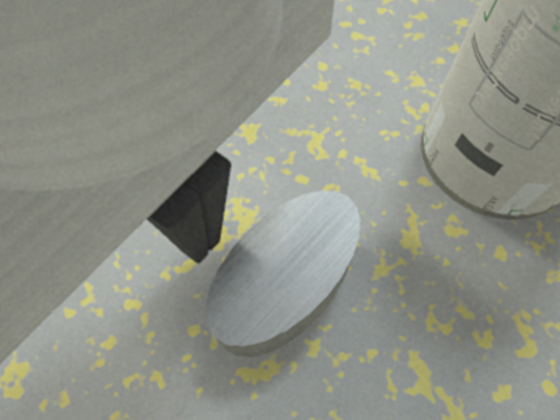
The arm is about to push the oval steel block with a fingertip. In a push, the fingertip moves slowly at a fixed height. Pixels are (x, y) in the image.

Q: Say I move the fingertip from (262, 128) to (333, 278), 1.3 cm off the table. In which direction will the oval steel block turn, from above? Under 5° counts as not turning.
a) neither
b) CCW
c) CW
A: c
